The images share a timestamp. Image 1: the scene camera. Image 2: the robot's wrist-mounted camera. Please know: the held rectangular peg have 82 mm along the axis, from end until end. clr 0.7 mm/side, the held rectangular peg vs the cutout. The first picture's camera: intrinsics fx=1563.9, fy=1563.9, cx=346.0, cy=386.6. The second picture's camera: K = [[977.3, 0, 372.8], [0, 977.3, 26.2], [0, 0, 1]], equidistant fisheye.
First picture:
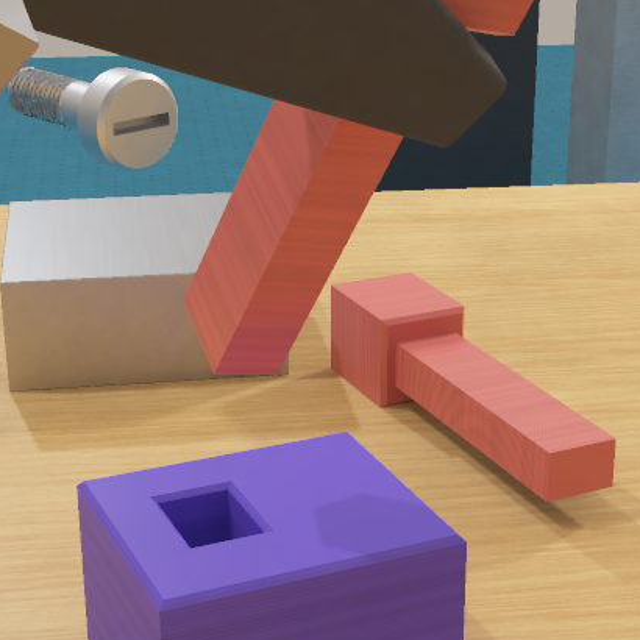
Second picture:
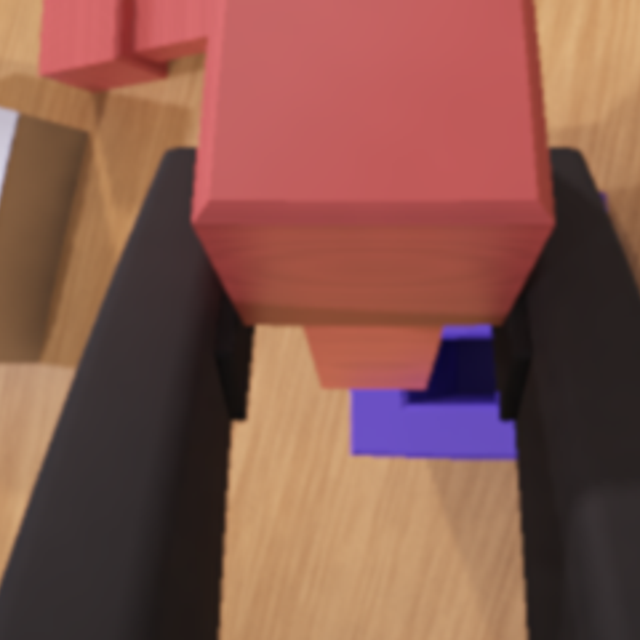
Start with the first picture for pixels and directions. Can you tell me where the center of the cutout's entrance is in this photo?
(210, 513)
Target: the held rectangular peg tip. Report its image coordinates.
(229, 337)
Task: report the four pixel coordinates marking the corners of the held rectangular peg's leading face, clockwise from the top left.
(183, 300), (244, 302), (276, 375), (213, 374)
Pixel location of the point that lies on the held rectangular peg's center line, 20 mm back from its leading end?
(284, 225)
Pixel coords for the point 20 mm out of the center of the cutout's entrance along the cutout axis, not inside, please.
(205, 379)
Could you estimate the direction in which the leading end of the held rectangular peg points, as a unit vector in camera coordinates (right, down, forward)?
[-0.39, 0.68, 0.63]
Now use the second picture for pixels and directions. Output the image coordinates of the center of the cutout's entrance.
(448, 371)
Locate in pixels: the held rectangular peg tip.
(373, 355)
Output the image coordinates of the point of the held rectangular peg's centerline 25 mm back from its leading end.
(373, 309)
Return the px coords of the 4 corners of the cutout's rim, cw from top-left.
(403, 339), (492, 336), (494, 405), (405, 405)
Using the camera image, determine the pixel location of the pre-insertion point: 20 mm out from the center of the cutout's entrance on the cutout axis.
(392, 379)
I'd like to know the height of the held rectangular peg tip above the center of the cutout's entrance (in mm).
25.4
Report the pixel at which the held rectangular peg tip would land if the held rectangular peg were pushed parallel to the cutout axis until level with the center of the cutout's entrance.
(447, 349)
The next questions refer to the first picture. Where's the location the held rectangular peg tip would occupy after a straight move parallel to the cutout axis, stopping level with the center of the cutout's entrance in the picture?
(234, 508)
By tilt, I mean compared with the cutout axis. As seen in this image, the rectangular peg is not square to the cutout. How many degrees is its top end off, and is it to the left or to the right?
21 degrees, to the right
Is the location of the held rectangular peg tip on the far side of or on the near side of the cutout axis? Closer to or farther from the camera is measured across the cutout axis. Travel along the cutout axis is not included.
far side
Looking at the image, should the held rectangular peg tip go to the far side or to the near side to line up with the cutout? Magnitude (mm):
1.3 mm to the near side
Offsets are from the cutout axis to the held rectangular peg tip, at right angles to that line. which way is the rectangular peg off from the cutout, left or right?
right
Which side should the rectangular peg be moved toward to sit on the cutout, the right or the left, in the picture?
left
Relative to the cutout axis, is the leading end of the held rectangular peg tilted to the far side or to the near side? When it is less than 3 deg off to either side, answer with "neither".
far side
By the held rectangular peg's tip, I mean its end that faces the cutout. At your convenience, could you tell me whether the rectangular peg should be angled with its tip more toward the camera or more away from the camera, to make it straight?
Toward
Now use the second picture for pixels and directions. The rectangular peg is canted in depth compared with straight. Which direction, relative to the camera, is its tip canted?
Away from the camera
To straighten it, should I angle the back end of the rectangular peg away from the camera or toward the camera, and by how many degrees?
Away from the camera, 28 degrees
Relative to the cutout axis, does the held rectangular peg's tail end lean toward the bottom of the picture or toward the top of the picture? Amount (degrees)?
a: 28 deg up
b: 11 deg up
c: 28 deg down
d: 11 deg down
b
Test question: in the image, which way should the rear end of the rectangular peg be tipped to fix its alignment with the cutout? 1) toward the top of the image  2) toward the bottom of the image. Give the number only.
2
